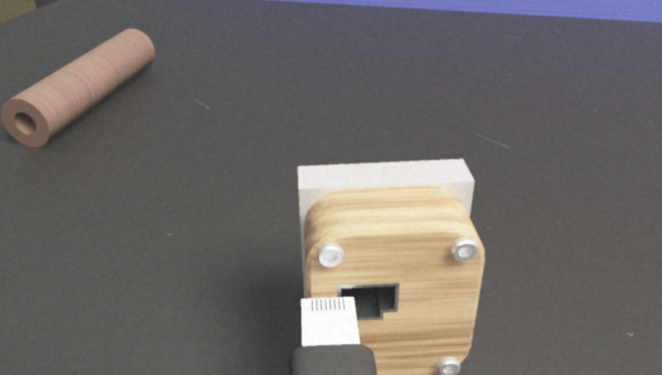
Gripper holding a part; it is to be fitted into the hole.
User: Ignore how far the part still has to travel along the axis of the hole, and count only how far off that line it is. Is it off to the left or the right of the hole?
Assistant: left
